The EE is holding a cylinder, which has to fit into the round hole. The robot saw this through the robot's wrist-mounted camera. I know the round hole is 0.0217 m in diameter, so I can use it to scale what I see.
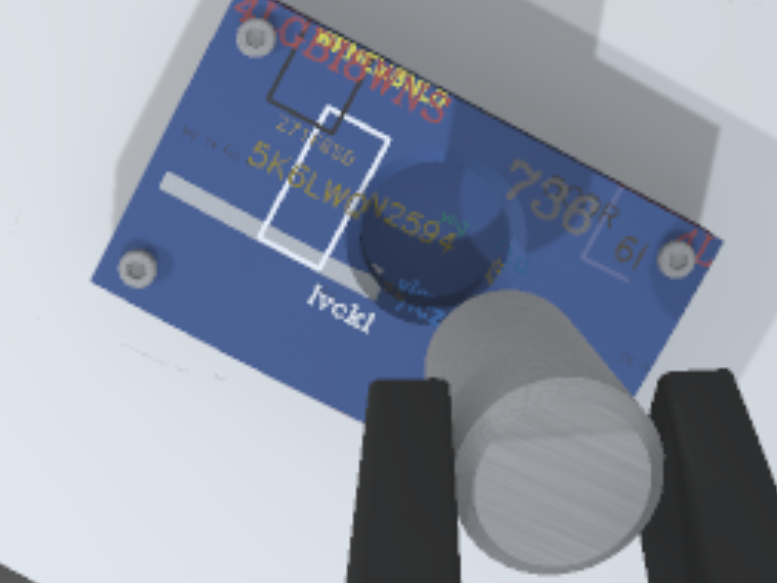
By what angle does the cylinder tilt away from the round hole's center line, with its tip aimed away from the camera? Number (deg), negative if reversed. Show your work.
If it were straight, the cylinder would be seen about 20° from end-on
It's seen about 18° from end-on
Its tail end leans 20 - 18 = 2° towards the camera, so its tip points away from the camera
Answer: 2

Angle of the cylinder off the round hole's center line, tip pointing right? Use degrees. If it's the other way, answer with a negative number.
-2

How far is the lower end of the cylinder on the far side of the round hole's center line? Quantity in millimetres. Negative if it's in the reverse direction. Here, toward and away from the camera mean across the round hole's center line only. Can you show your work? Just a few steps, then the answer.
Tip at (502, 363), round hole at (436, 239)
Gap along the axis ≈ 16.0 mm
Pushed straight in, it lands at (490, 329)
Its miss has a component of 101.8 px away from the camera
Scale that way ≈ 6.72 px/mm
Offset = 101.8 / 6.72 = 15.1 mm
Answer: 15.1

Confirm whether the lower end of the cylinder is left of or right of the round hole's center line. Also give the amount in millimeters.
right, 3.5 mm
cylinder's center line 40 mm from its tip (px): (557, 473)
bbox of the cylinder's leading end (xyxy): [438, 301, 566, 424]
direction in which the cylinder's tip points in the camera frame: [-0.02, -0.01, 1.00]
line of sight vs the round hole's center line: 13 degrees
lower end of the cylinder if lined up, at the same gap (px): (443, 265)
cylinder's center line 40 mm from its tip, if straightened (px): (547, 492)
